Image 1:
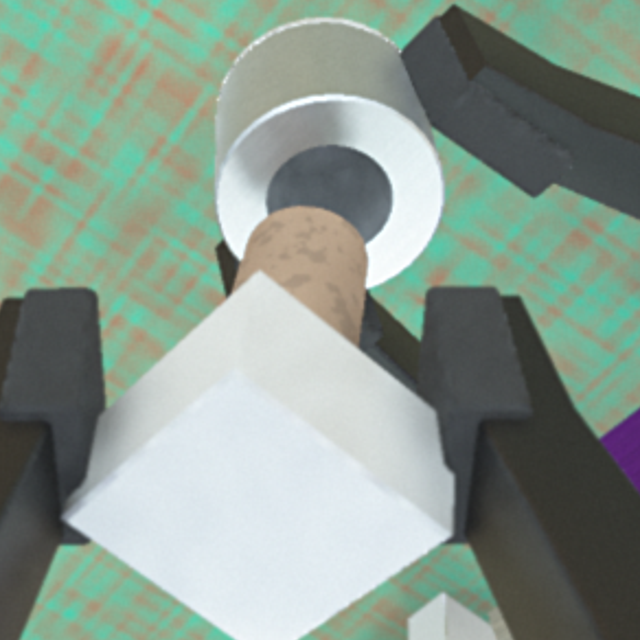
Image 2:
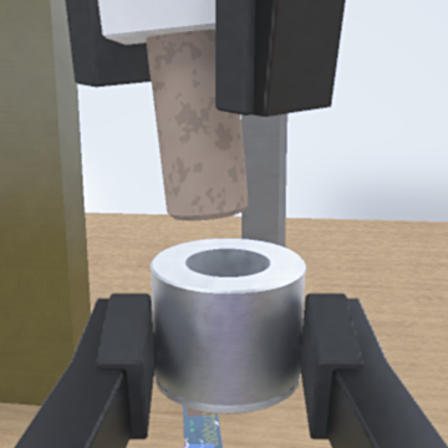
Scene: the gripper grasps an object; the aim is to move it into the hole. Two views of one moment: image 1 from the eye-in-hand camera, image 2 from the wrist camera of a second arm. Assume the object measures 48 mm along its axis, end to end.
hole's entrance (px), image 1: (329, 202)
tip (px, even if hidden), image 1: (307, 255)
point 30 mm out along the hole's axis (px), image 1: (345, 342)
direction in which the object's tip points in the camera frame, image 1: [0.16, -0.58, 0.80]
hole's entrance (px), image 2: (227, 262)
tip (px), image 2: (208, 213)
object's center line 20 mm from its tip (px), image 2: (196, 102)
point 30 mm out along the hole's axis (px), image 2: (229, 98)
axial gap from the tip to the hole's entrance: 9.1 mm
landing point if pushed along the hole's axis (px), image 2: (208, 260)
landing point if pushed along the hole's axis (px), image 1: (304, 217)
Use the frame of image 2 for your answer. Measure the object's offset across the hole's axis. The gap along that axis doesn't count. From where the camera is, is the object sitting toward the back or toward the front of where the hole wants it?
back
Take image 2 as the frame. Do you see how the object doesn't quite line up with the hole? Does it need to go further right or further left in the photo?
It needs to go further right.
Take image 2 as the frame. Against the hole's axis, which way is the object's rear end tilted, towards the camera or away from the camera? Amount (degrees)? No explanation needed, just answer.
7° away
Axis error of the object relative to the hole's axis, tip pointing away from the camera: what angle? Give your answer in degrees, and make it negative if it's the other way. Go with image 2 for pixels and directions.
-7
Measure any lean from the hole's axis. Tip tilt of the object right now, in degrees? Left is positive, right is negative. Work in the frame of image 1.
-9°
